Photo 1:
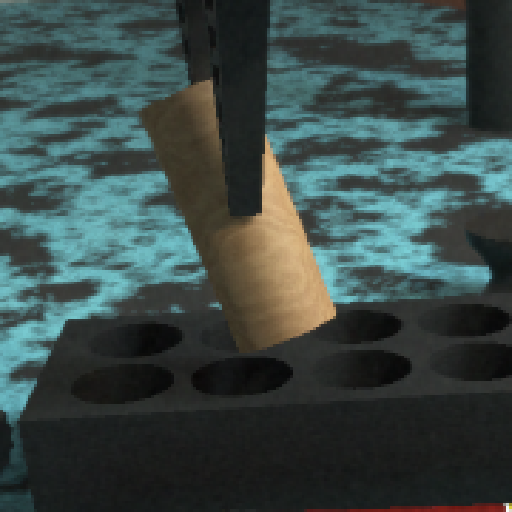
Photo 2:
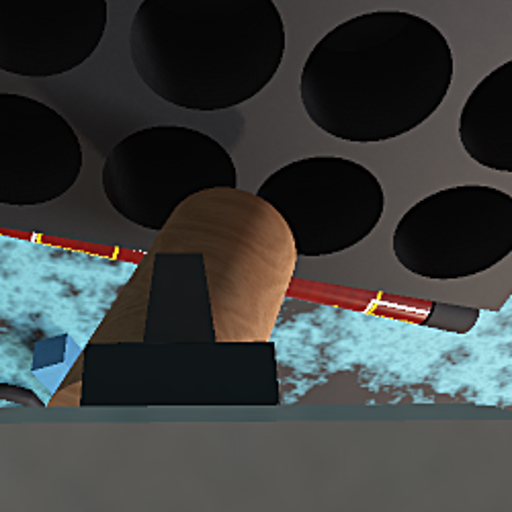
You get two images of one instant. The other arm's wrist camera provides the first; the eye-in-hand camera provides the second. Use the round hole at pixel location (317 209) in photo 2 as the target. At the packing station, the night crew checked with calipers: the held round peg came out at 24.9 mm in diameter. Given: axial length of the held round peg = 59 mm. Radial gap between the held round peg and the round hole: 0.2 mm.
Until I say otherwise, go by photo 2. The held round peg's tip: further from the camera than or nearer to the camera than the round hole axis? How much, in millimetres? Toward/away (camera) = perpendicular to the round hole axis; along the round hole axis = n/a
Nearer, 3 mm

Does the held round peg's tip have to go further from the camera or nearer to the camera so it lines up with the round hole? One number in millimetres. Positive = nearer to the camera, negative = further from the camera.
-3

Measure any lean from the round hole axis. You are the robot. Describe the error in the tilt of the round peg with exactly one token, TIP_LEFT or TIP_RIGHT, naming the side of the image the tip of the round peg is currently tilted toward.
TIP_RIGHT

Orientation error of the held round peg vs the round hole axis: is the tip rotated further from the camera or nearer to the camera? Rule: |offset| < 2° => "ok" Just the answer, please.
Further

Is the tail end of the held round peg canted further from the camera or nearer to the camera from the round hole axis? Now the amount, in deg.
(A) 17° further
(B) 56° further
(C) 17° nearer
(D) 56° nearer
C
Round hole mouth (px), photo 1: (360, 368)
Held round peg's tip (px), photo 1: (287, 332)
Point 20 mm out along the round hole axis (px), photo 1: (356, 290)
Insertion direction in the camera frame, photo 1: [0.04, 0.88, 0.47]
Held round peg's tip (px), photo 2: (228, 250)
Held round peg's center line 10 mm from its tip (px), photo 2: (215, 276)
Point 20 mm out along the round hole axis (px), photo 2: (326, 284)
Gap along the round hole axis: 12 mm
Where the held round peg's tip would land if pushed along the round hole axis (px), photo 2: (227, 207)
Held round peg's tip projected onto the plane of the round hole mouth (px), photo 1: (291, 378)
